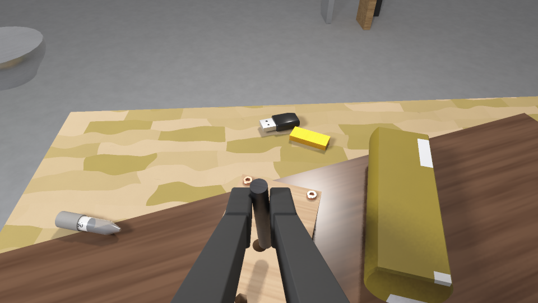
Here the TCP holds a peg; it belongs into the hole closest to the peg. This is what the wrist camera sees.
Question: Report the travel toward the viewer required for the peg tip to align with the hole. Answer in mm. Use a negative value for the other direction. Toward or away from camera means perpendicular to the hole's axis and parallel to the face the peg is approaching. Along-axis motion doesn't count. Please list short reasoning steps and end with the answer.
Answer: Lower end at [265, 242], hole at [260, 245]
Gap along the axis ≈ 9.1 mm
Pushed straight in, it lands at [265, 251]
Its miss has a component of 6.4 px toward the viewer
Scale that way ≈ 1.67 px/mm
Offset = 6.4 / 1.67 = 3.8 mm
So: -3.8
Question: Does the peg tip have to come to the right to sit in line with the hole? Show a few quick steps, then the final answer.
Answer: Lower end at [265, 242], hole at [260, 245]
Gap along the axis ≈ 9.1 mm
Pushed straight in, it lands at [265, 251]
Its miss has a component of 5.6 px to the right
Scale that way ≈ 1.87 px/mm
Offset = 5.6 / 1.87 = 3.0 mm
So: No
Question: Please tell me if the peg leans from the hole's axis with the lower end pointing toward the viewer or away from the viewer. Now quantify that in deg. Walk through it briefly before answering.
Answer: Lower end at [265, 242]
50 mm back along its center line: [258, 186]
If it were straight, that would be at [267, 175]
The difference has a component of 10.5 px toward the viewer
At about 1.85 px/mm, that's 10.5 / 1.85 = 5.7 mm
Its tail end leans asin(5.7 / 50) = 7° that way, so its lower end points away from the viewer
So: 7 degrees away
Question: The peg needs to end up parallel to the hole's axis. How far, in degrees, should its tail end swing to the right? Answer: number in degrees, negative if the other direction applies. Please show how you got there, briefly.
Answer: Lower end at [265, 242]
50 mm back along its center line: [258, 186]
If it were straight, that would be at [267, 175]
The difference has a component of 8.5 px to the left
At about 2.48 px/mm, that's 8.5 / 2.48 = 3.4 mm
Its tail end leans asin(3.4 / 50) = 4° that way, so its lower end points to the right
So: 4
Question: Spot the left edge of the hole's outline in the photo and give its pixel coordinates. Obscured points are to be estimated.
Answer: [252, 245]
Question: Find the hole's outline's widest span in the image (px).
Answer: 15
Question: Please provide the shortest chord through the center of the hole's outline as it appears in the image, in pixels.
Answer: 13
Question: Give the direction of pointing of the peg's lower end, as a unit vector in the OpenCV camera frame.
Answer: [0.05, 0.65, 0.76]
